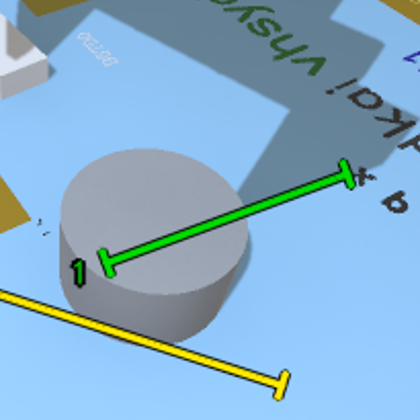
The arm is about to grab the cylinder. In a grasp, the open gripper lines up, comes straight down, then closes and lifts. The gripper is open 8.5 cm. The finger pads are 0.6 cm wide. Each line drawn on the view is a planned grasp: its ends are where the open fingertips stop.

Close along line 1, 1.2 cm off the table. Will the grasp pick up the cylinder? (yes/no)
no
